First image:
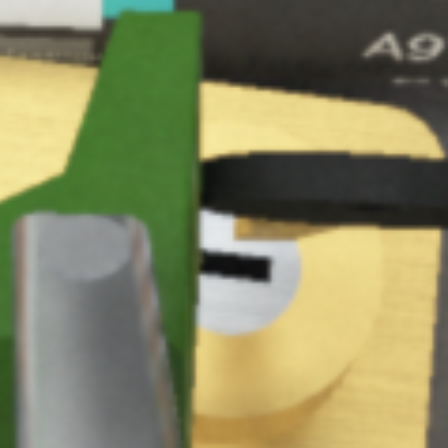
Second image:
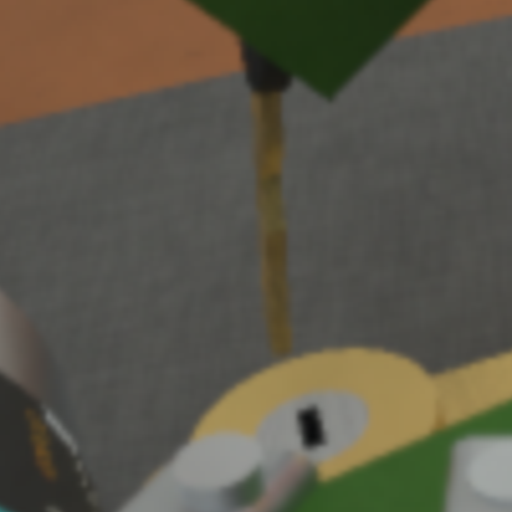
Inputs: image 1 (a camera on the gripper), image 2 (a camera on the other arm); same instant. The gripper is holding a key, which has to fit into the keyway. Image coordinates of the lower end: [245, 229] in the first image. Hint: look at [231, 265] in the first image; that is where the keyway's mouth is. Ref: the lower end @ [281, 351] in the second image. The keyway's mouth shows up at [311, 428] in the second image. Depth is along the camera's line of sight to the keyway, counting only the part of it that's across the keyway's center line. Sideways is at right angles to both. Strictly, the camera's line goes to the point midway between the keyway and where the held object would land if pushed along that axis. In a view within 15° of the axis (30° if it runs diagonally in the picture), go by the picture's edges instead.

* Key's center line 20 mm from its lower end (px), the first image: [296, 212]
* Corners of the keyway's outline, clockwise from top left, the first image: [192, 247], [272, 257], [269, 283], [189, 273]
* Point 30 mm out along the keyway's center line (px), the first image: [260, 154]
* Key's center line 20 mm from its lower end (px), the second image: [269, 164]
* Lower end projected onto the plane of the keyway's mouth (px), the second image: [306, 426]
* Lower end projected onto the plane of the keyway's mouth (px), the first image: [237, 261]
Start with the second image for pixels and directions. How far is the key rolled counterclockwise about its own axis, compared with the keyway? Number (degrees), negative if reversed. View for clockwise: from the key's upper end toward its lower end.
5
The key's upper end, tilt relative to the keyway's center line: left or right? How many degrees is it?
13° right
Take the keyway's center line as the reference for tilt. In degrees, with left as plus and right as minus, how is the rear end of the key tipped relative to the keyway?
-13°
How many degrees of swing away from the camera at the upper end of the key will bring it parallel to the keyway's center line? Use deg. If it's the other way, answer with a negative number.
-7
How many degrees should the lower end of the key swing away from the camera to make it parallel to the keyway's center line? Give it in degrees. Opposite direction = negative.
7
